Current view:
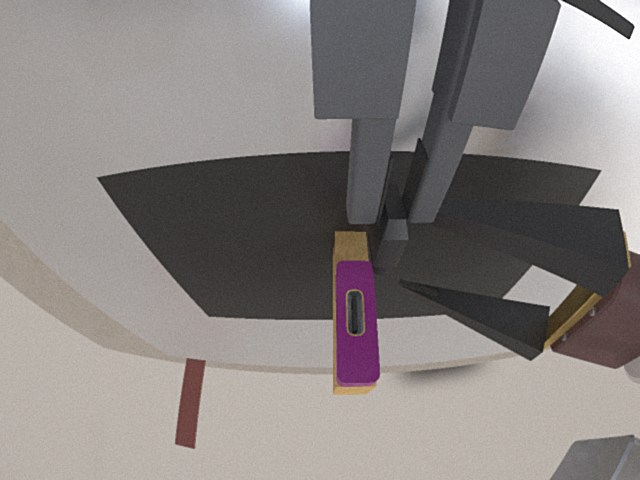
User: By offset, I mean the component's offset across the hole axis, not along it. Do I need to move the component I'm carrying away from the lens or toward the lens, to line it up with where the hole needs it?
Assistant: I need to move it toward the lens.
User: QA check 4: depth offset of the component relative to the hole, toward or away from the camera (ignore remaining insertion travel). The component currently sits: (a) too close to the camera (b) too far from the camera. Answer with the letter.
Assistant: b
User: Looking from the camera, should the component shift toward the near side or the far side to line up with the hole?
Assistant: Near side
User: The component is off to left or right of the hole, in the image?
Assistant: Right
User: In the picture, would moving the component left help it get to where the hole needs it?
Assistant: Yes
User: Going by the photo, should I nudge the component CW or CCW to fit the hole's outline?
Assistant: Nudge it 2° CW.
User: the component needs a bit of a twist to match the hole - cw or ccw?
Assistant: cw
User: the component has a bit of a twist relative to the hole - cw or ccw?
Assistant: ccw
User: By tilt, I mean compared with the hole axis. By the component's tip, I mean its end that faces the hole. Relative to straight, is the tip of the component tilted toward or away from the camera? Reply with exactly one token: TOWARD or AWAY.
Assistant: AWAY
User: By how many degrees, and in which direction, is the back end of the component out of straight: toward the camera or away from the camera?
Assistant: 2°, toward the camera
